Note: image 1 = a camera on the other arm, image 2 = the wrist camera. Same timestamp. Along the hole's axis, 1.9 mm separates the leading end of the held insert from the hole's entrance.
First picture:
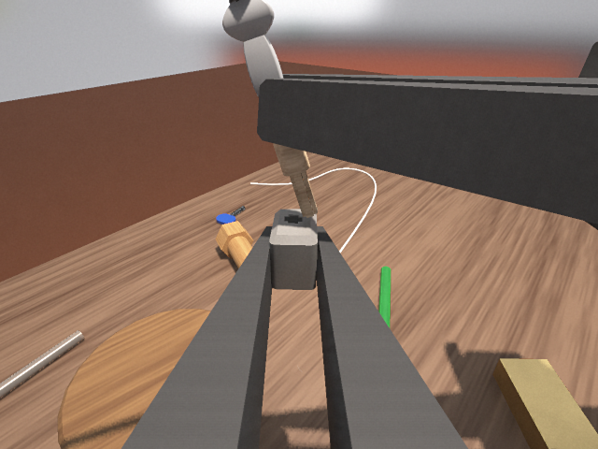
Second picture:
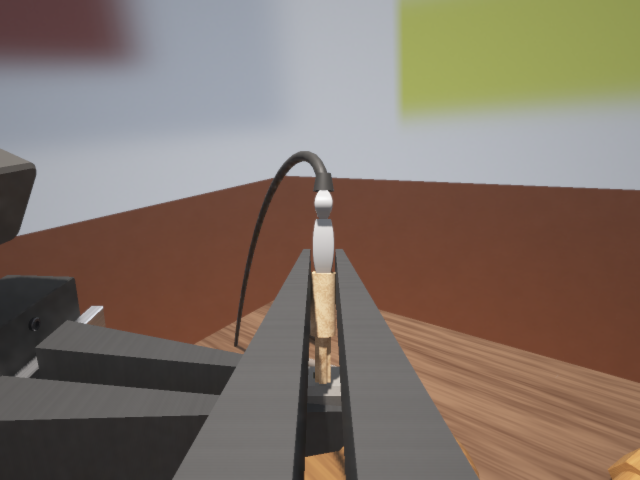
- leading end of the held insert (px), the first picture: (310,213)
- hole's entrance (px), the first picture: (293,218)
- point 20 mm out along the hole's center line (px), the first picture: (293,161)
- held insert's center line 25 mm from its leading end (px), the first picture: (288,143)
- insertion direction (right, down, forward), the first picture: [0.00, 0.89, 0.46]
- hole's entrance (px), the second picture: (321,375)
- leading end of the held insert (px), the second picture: (322,381)
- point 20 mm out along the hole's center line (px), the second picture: (321,325)
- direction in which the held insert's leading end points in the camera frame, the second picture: [0.00, 1.00, 0.00]
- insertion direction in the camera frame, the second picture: [0.01, 0.96, 0.29]
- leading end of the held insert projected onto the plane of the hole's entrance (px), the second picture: (322,385)
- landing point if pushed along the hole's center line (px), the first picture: (310,218)
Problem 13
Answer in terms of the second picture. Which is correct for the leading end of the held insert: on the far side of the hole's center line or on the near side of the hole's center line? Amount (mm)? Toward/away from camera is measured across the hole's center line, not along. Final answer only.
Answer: 5.7 mm to the near side
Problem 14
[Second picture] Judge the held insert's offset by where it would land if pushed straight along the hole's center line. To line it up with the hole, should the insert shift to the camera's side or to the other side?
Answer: the other side
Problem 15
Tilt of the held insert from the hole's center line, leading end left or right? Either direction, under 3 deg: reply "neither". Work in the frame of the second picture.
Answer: neither
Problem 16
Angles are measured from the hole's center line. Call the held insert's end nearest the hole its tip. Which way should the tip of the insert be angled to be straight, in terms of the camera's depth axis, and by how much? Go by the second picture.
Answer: Away from the camera, 17°
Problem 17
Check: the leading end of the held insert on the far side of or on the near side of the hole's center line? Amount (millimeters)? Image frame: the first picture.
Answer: 0.2 mm to the far side
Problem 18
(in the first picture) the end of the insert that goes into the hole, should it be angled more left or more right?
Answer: left
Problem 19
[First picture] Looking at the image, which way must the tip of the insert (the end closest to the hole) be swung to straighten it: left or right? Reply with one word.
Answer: left
